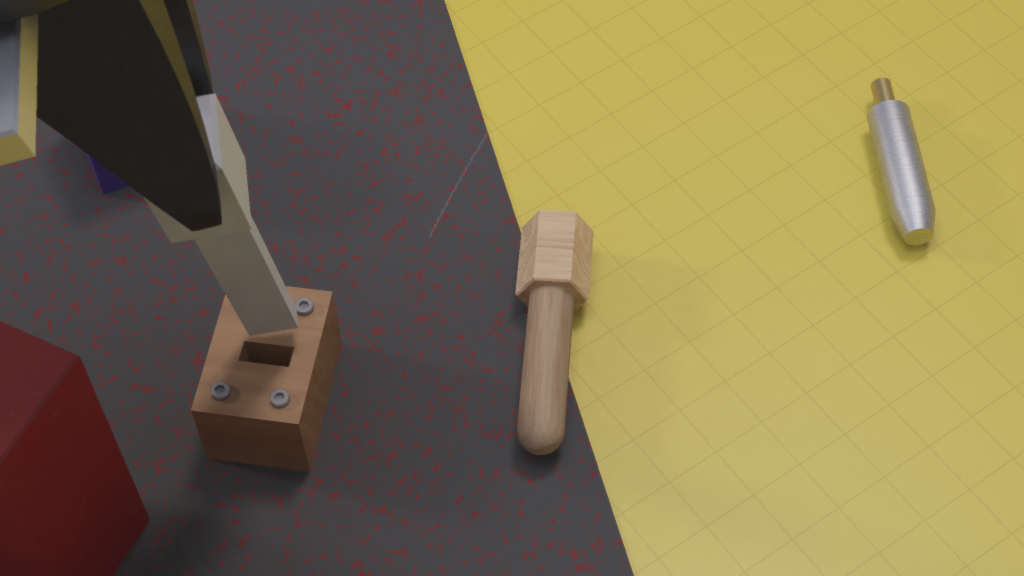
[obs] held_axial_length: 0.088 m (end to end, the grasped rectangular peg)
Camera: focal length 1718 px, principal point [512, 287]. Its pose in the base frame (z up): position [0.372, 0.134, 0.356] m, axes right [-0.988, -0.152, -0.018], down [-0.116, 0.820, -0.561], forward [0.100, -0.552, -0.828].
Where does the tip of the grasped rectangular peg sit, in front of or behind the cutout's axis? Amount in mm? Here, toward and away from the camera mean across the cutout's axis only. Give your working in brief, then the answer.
Lower end at [272, 322], cutout at [266, 353]
Gap along the axis ≈ 5.8 mm
Pushed straight in, it lands at [276, 336]
Its miss has a component of 14.9 px away from the viewer
Scale that way ≈ 3.64 px/mm
Offset = 14.9 / 3.64 = 4.1 mm
So: behind, 4.1 mm
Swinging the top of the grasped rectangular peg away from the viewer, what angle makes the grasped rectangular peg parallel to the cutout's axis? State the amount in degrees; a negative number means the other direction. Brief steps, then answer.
If it were straight, the grasped rectangular peg would be seen about 34° from end-on
It's seen about 26° from end-on
Its top leans 34 - 26 = 8° toward the viewer, so its lower end points away from the viewer
So: 8
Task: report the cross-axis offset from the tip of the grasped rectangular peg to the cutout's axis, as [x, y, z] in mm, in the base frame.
[1.1, 5.1, 0.0]
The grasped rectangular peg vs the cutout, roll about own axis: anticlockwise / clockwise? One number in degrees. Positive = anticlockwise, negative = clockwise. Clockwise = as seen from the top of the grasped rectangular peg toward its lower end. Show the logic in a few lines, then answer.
Across its lower end, its midline runs from [248, 326] to [297, 318]
Matched to the cutout, that would run from [248, 319] to [296, 324]
So it's rolled about 17° anticlockwise
So: 17
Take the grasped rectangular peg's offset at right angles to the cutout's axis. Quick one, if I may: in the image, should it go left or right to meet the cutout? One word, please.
left
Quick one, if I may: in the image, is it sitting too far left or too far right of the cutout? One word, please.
right
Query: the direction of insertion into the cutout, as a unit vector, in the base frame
[0.00, 0.00, -1.00]
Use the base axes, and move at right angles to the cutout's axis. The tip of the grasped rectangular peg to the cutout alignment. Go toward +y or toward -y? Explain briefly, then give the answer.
Move to the right ≈ -3.2 mm, along [-0.91, -0.42, 0.00]
Move away from the viewer ≈ -4.1 mm, along [0.42, -0.91, 0.00]
y: -3.2 × -0.42 + -4.1 × -0.91 = 5.1 mm
So: +y
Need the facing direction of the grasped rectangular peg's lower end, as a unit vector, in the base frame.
[-0.03, -0.19, -0.98]
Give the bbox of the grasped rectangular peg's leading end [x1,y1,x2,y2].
[247, 308, 298, 336]
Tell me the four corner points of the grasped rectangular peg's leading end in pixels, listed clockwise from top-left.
[247, 316], [296, 308], [298, 327], [249, 336]
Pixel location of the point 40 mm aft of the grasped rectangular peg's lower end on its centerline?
[233, 247]
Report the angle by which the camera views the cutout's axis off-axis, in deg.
33°
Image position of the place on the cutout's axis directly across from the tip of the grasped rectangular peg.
[262, 340]
